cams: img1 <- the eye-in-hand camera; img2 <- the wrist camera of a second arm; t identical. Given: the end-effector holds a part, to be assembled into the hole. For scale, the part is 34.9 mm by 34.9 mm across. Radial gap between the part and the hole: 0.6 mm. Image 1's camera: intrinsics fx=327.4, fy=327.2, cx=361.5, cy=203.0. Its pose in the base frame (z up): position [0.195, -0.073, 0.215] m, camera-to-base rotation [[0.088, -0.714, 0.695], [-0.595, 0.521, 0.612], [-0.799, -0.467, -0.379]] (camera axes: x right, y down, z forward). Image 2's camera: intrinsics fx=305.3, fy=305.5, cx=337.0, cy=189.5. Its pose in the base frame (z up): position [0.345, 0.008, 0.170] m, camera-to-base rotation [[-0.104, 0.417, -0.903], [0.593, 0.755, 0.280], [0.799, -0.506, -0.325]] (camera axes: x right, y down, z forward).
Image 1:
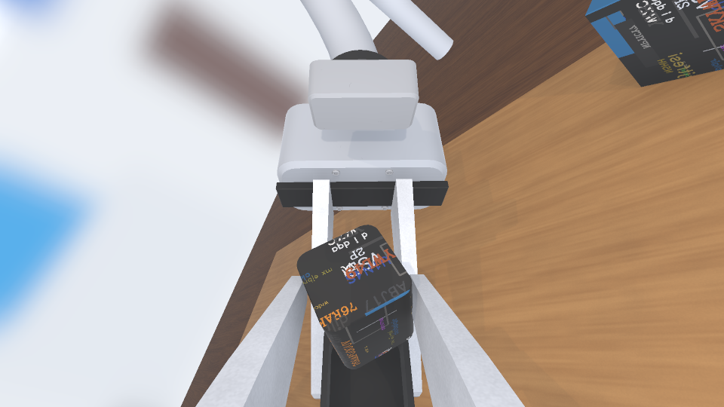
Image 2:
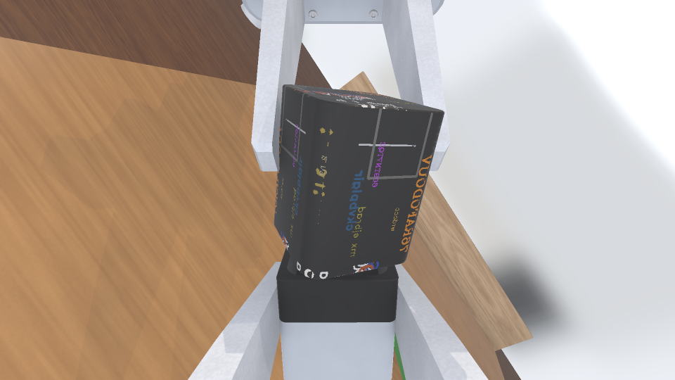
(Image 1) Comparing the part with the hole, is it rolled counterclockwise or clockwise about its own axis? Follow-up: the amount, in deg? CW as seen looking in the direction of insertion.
Counterclockwise, 26°

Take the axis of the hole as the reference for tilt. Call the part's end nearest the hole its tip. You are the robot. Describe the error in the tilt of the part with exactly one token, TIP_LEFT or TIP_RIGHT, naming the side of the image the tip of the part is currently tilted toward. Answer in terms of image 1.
TIP_RIGHT

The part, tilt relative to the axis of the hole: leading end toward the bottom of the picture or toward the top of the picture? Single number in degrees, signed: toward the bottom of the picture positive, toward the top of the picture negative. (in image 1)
4

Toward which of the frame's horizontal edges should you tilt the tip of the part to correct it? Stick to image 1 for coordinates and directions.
Toward the top edge

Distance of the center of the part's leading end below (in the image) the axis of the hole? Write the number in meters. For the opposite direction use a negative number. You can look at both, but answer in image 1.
-0.0199

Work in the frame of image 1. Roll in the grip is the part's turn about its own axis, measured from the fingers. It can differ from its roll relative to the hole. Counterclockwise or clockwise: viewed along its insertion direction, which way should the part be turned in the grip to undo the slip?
It should be turned clockwise in the grip.

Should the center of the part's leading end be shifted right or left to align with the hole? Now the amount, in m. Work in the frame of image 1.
Right, 0.0003 m
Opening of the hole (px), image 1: [366, 372]
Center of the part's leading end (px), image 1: [366, 319]
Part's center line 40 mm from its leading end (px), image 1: [353, 277]
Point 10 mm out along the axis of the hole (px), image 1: [367, 368]
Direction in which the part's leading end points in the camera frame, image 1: [0.13, 0.66, 0.74]
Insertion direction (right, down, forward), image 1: [-0.01, 0.60, 0.80]
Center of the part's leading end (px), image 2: [337, 238]
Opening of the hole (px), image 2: [337, 249]
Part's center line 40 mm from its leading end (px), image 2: [356, 112]
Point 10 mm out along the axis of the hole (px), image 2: [337, 226]
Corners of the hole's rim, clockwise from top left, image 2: [297, 230], [377, 229], [390, 275], [284, 275]
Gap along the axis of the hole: 0.0148 m
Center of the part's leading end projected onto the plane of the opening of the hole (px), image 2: [337, 278]
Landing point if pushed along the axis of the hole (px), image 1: [365, 328]

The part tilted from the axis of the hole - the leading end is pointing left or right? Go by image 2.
Left

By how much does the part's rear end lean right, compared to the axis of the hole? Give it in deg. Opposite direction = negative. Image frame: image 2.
8

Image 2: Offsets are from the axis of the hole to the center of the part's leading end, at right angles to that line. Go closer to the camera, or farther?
Farther.

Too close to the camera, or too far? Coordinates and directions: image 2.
Too close.
